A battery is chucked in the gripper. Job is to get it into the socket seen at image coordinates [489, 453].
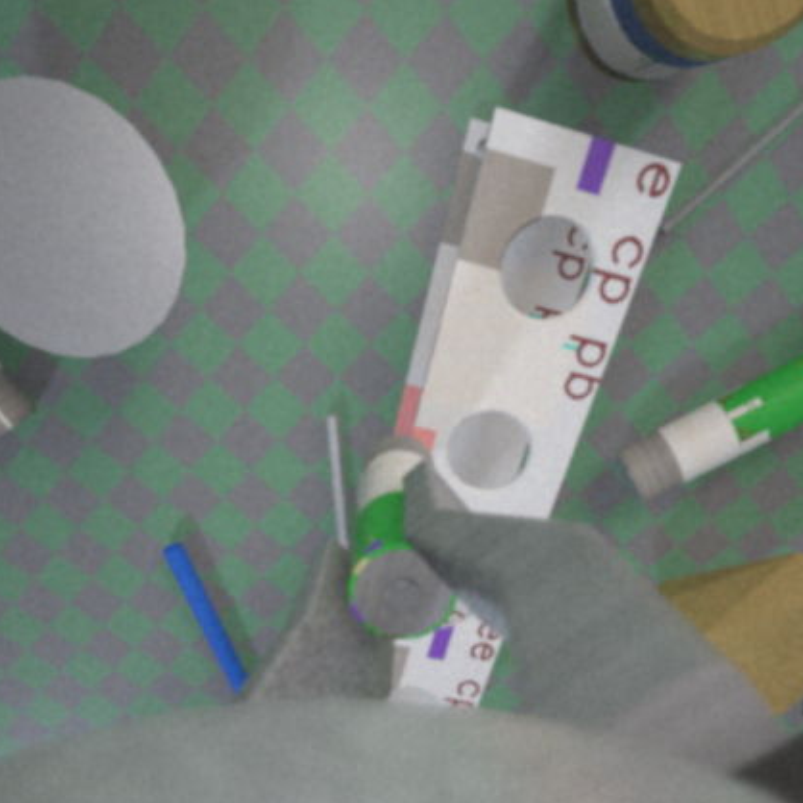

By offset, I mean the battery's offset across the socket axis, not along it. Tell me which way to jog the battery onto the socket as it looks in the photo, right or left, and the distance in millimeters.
Right, 23.0 millimeters

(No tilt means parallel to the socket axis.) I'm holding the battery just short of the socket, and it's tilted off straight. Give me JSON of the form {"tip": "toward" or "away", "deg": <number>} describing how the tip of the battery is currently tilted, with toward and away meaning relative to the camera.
{"tip": "away", "deg": 3}
